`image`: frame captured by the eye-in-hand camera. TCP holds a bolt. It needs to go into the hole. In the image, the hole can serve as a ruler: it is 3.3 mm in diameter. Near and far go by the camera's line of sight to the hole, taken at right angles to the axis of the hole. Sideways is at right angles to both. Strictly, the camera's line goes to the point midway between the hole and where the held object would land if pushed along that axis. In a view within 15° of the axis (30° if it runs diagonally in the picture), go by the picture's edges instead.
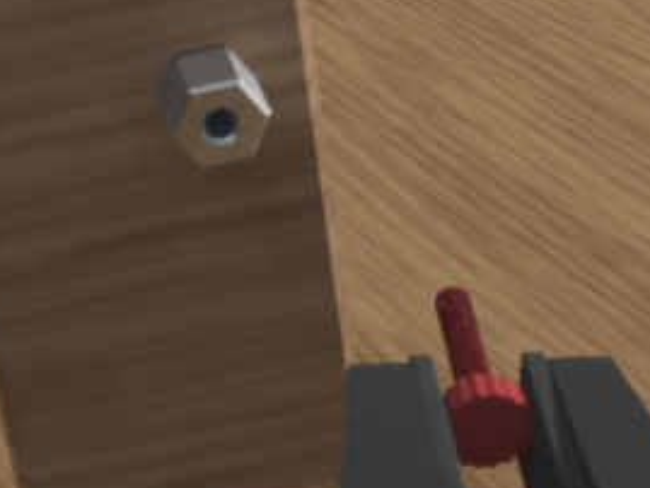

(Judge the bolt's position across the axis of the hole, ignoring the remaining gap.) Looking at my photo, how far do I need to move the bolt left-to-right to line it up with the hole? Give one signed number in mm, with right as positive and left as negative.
-12 mm

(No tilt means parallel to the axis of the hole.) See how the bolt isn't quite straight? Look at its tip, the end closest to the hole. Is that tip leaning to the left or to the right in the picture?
Right

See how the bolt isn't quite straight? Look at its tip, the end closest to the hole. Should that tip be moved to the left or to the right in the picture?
Left
